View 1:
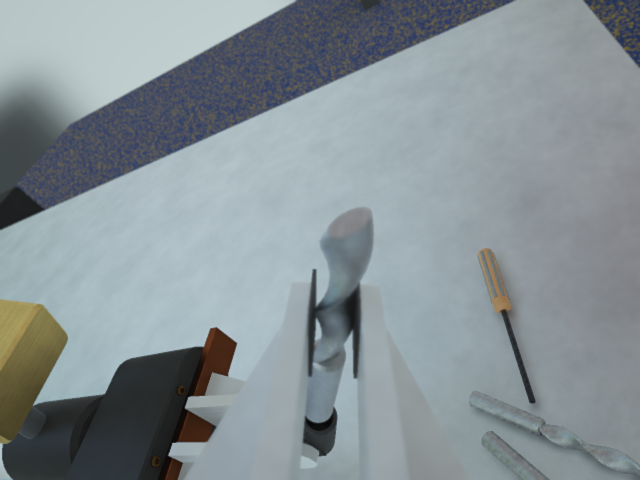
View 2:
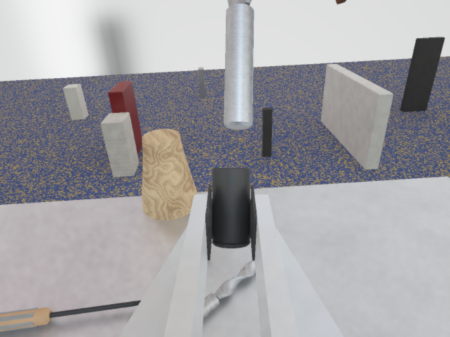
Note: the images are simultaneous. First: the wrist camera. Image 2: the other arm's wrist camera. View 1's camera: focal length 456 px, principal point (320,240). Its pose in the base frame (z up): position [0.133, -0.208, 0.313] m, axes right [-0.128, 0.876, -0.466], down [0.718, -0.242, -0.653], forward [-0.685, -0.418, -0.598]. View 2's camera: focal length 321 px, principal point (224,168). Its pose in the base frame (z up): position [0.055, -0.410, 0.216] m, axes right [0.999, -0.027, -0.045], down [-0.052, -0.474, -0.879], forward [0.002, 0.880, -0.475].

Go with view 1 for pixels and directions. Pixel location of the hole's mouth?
(319,416)
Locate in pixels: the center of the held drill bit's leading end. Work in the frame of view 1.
(317,408)
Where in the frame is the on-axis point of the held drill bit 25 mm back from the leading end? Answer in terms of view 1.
(322,382)
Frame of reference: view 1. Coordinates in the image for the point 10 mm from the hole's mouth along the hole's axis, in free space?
(319,406)
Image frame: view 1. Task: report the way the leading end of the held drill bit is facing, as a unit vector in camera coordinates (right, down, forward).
[-0.06, 0.63, 0.77]
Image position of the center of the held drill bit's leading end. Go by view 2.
(238,127)
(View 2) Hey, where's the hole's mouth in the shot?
(231,167)
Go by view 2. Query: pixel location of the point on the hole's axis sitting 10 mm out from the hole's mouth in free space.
(231,142)
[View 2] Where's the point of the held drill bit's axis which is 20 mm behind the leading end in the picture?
(238,76)
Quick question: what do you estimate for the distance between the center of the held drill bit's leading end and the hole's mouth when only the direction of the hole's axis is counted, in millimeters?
15.6
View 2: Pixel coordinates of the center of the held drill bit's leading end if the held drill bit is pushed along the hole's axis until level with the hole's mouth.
(238,167)
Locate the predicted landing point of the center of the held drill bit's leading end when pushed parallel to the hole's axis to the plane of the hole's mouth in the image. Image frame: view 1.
(317,423)
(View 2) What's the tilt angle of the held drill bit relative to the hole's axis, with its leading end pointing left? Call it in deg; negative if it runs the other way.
1
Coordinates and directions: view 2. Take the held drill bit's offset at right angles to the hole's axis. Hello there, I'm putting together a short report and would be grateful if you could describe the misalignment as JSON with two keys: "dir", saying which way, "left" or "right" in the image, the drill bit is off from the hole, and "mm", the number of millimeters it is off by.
{"dir": "right", "mm": 2.7}
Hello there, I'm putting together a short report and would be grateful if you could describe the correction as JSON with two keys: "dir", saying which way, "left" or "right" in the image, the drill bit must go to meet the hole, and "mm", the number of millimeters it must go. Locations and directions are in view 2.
{"dir": "left", "mm": 2.7}
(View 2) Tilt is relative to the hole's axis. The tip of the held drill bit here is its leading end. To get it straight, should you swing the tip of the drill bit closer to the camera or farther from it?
farther
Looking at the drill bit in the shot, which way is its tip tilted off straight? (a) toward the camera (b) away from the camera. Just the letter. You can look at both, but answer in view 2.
a
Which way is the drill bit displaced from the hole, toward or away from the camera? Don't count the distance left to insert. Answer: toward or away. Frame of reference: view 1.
toward
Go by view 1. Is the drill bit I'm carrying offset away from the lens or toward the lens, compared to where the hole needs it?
It's offset toward the lens.
